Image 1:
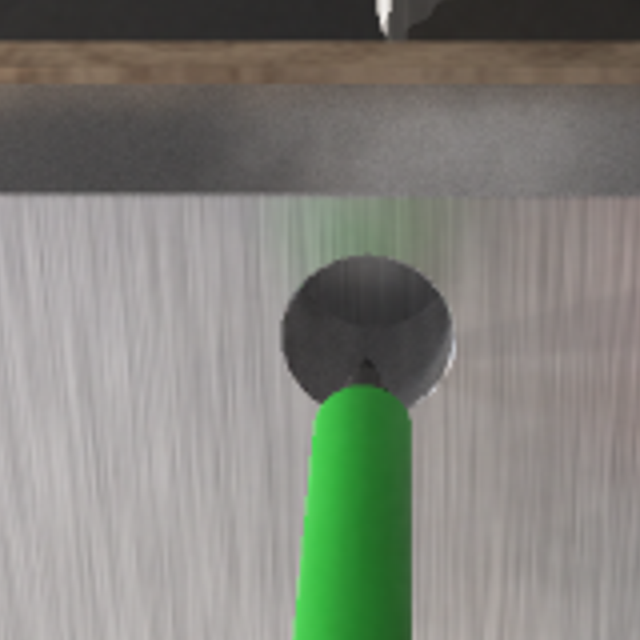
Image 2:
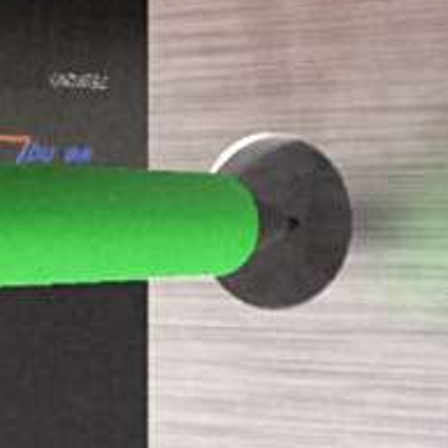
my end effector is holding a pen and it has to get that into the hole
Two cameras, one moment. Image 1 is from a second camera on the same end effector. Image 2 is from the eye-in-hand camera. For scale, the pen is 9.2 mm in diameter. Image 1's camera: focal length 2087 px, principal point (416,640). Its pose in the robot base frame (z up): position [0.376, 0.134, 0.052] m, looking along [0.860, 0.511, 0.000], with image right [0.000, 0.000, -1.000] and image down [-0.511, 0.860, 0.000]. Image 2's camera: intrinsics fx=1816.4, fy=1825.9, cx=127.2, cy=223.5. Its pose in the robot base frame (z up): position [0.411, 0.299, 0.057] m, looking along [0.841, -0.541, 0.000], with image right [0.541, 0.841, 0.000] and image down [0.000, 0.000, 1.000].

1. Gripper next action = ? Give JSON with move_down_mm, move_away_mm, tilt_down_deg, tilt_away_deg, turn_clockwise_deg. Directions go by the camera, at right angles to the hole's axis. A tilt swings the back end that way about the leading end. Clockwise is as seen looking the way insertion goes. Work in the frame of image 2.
{"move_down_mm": -0.3, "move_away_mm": 2.6, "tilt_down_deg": 0, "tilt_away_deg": 0, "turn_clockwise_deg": 0}
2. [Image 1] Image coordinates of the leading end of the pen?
(366,362)
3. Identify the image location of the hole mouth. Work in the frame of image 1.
(368,338)
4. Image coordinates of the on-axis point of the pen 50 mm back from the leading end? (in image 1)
(353,614)
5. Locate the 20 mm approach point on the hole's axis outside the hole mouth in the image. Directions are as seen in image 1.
(364,423)
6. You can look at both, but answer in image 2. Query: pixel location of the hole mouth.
(273,221)
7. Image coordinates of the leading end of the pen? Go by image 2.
(295,223)
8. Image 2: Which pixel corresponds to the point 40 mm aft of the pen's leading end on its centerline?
(60,223)
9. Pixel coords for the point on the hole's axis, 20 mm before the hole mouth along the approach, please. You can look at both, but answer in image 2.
(166,221)
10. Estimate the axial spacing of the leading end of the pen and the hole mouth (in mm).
0 mm
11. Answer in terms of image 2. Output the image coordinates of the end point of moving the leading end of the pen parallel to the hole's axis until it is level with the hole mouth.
(296,223)
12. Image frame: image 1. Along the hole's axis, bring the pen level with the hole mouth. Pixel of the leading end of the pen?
(366,362)
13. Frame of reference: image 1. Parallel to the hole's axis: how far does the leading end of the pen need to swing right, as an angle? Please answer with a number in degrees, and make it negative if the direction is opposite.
0
